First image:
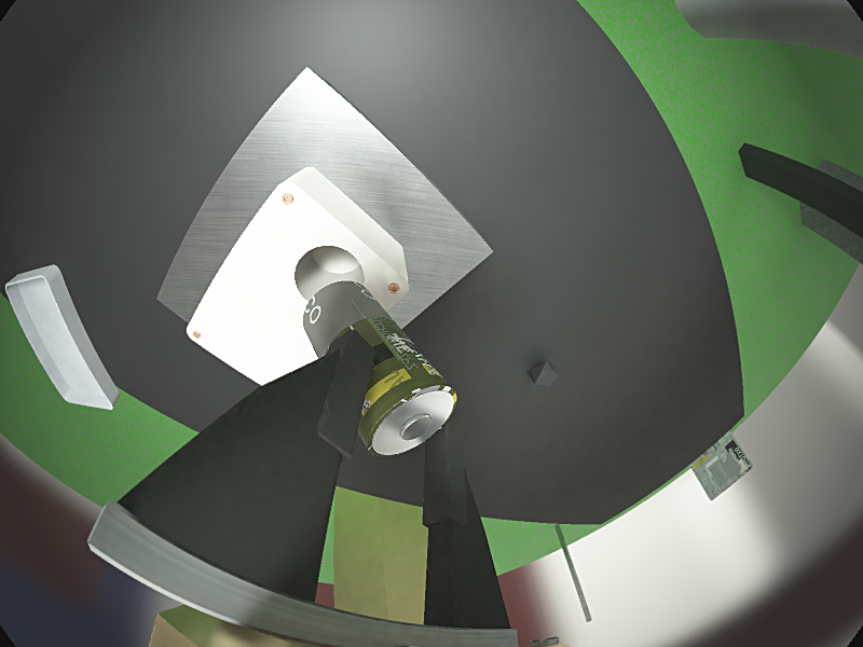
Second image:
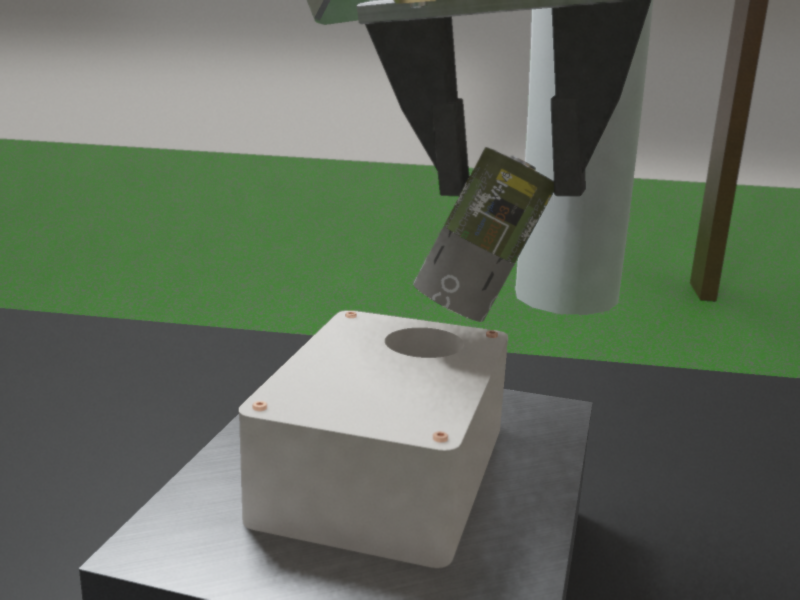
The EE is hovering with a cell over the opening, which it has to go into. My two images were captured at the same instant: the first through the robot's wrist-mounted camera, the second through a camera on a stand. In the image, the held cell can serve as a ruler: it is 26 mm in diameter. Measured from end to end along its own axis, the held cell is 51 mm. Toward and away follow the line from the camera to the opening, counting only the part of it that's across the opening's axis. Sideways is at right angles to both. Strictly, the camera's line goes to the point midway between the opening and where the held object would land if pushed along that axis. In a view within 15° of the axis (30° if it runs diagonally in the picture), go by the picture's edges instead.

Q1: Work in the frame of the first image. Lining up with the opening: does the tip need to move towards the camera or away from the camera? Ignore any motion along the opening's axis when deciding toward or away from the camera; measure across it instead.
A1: Towards
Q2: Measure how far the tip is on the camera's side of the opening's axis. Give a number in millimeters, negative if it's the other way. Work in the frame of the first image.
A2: -4
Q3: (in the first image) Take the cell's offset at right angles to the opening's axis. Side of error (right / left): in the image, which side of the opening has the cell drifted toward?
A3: Right
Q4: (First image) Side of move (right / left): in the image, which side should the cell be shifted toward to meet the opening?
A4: Left
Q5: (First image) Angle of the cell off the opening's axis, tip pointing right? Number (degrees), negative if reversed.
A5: -26
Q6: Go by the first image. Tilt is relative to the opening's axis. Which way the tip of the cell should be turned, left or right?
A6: It should be turned to the right.
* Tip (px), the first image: [338, 313]
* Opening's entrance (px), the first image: [328, 278]
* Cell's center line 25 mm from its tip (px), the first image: [369, 361]
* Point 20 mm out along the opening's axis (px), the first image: [320, 307]
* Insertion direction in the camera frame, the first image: [-0.13, -0.57, 0.81]
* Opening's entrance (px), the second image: [424, 342]
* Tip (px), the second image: [447, 303]
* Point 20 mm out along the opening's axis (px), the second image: [427, 285]
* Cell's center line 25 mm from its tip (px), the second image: [484, 235]
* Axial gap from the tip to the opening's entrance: 15 mm
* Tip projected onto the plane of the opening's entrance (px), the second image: [445, 346]
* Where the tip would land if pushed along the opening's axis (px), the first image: [342, 292]
